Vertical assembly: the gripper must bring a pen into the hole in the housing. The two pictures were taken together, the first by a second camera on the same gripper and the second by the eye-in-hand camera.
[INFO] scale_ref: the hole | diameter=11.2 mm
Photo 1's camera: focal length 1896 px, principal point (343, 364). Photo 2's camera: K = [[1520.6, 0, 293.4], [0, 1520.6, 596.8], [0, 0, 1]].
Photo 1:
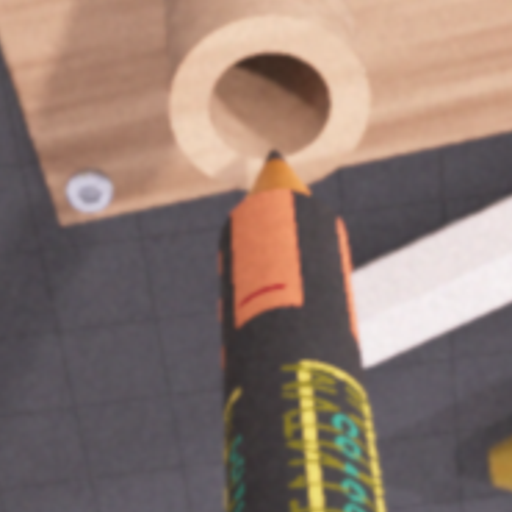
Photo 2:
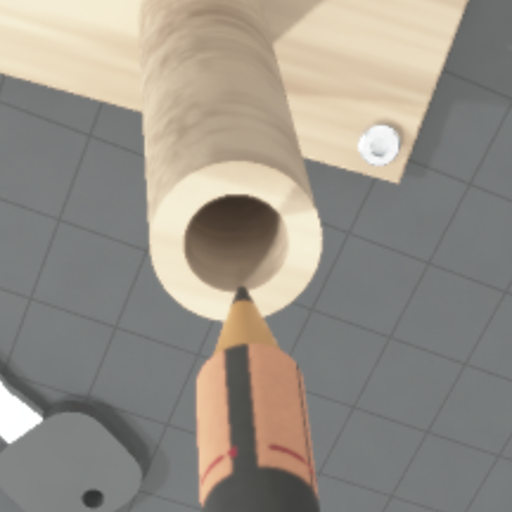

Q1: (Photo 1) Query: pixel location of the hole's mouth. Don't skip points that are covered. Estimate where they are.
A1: (270, 106)

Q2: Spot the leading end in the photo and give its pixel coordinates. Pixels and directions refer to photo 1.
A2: (274, 154)

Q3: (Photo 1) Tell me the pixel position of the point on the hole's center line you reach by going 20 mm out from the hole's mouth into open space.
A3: (286, 231)

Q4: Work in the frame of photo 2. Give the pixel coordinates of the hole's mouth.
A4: (236, 244)

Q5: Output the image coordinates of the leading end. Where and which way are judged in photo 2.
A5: (241, 290)

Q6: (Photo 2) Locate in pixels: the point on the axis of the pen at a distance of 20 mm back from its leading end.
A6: (252, 410)

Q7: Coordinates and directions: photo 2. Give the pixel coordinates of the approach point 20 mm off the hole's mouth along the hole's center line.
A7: (250, 335)

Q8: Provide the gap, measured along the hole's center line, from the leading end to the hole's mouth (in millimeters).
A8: 9.2 mm

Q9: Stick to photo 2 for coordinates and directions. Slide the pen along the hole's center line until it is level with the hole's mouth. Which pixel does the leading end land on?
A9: (235, 250)

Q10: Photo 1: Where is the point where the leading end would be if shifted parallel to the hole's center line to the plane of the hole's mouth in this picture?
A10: (267, 100)

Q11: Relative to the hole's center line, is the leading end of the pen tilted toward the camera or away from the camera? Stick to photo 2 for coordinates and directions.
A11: Toward

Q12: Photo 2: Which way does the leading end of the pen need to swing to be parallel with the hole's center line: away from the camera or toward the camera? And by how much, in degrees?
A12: Away, 6°

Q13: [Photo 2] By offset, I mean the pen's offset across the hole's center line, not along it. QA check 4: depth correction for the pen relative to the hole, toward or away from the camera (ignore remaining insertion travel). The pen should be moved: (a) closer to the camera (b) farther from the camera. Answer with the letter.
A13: a

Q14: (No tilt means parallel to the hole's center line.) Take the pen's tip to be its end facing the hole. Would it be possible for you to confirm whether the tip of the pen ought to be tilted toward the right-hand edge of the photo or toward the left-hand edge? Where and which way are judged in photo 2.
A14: It ought to be tilted toward the left-hand edge.

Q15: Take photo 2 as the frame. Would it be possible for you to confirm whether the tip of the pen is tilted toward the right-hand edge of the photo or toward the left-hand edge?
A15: It is tilted toward the right-hand edge.

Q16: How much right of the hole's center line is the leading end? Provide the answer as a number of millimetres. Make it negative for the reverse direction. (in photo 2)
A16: -0.2

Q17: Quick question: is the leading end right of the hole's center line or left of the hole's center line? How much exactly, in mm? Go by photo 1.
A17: Left, 0.2 mm
